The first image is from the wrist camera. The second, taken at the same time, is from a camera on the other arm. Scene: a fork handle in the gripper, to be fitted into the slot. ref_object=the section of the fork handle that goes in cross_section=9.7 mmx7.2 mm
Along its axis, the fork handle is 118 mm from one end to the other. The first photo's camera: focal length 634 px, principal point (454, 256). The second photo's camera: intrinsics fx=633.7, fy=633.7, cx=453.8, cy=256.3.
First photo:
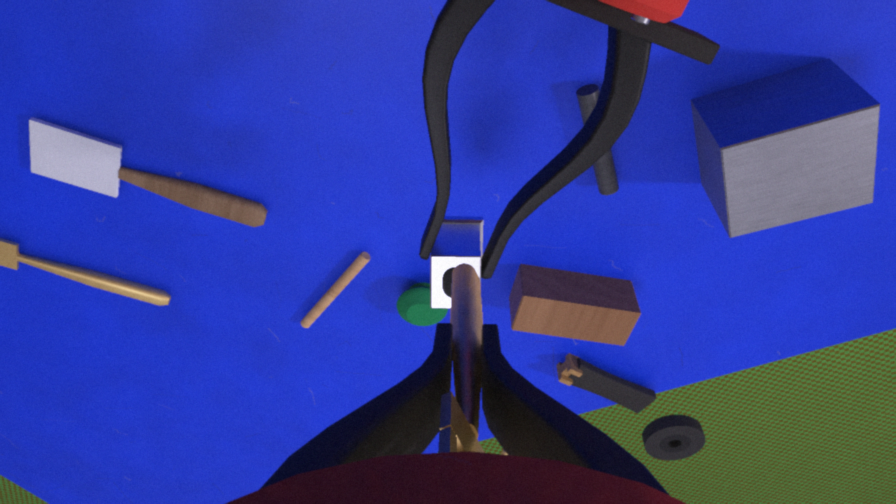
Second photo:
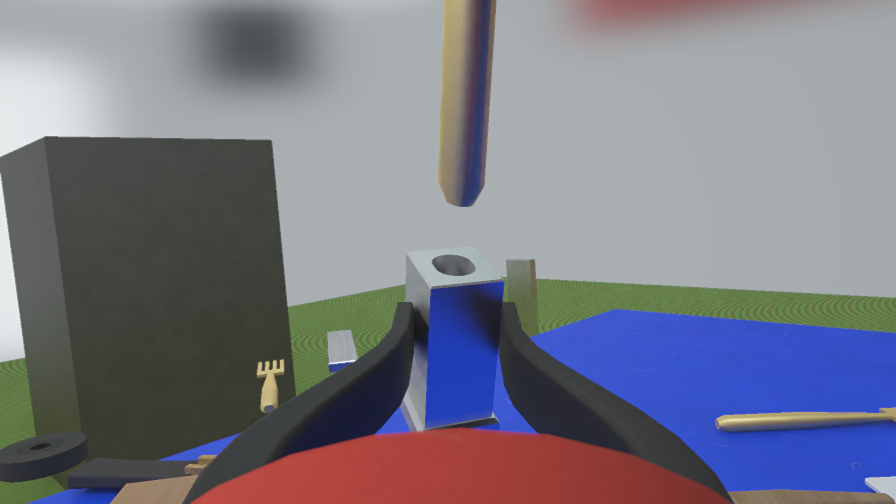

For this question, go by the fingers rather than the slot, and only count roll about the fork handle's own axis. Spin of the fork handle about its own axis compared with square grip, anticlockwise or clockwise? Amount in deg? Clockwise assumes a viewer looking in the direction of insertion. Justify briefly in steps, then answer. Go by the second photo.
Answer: Across its leading end, its midline runs from (449, 198) to (470, 206)
Square in the fingers, that would run from (455, 197) to (465, 207)
So it's rolled about 26° anticlockwise
So: 26° anticlockwise
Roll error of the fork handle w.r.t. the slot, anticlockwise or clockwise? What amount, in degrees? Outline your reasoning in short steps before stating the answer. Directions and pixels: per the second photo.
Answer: Across its leading end, its midline runs from (449, 198) to (470, 206)
Matched to the slot, that would run from (455, 197) to (465, 207)
So it's rolled about 26° anticlockwise
So: 26° anticlockwise
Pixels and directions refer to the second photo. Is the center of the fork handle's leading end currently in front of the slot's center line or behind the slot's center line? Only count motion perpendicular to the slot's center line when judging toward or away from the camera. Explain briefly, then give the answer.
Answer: The second photo: leading end at (460, 202), slot at (453, 264)
The first photo: leading end at (466, 273), slot at (455, 282)
Let g be the gap along the axis, d the offset away from the second photo's camera, and s the offset to the right in the second photo
s ≈ 0.6 mm
In the second photo it looks 12.2 mm out along the axis: 0.91 g + 0.41 d = 12.2
In the first photo it looks -3.1 mm out along the axis: 0.38 g + 0.88 d - 0.29 s = -3.1
Solving: g = 18.5 mm, d = -11.3 mm
So: In front
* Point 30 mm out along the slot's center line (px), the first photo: (453, 322)
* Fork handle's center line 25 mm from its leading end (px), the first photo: (466, 308)
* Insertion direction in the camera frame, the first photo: [0.02, -0.34, 0.94]
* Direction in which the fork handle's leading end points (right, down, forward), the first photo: [0.01, -0.34, 0.94]
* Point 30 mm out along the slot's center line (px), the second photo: (461, 130)
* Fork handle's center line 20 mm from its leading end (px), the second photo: (465, 98)
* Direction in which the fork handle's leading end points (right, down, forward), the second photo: [-0.04, 0.91, 0.40]
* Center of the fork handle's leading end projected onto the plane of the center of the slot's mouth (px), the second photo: (455, 287)
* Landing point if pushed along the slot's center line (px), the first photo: (466, 252)
